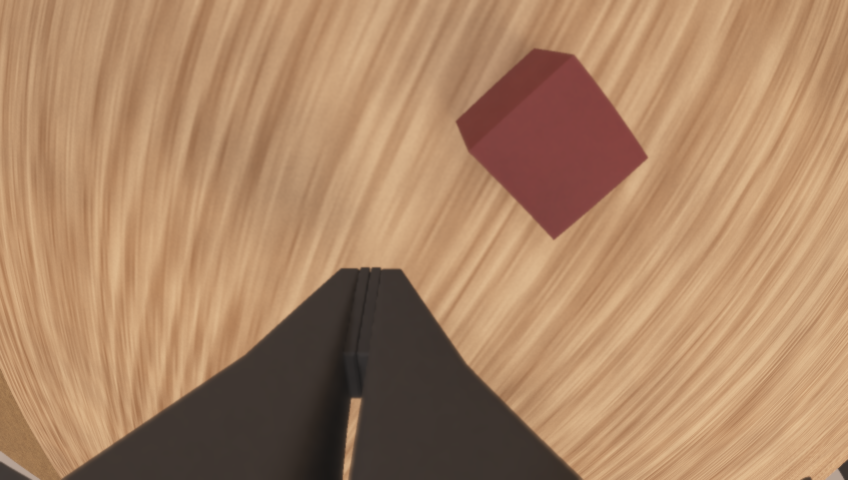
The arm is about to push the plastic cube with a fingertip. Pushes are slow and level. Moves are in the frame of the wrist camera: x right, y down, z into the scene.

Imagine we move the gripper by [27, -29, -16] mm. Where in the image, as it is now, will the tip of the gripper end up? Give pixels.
[501, 151]

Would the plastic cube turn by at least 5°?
Yes
